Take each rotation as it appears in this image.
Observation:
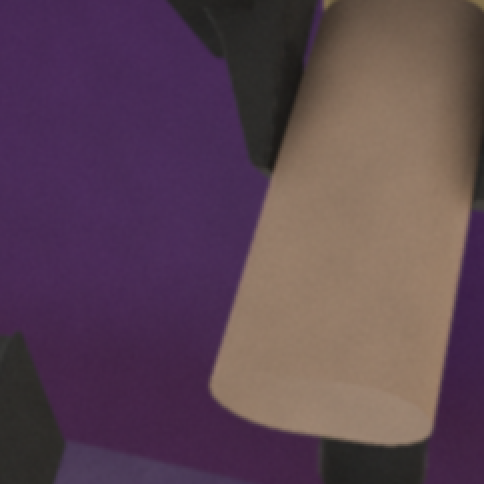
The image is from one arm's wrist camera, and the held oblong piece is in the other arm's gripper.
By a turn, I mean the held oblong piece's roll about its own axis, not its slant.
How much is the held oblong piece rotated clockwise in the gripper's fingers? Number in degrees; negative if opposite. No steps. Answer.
-7.0
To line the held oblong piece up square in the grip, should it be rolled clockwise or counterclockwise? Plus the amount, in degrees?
Clockwise, 7.0 deg
